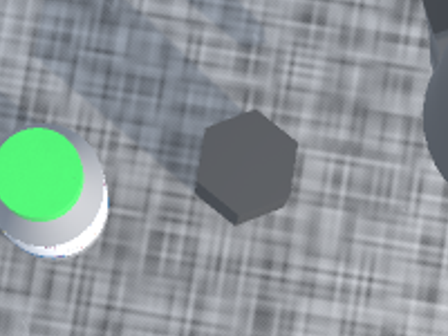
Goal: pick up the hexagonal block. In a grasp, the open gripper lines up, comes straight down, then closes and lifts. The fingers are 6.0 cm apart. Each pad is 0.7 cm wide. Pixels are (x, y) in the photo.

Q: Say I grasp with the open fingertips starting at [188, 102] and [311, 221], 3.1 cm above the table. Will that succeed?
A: Yes
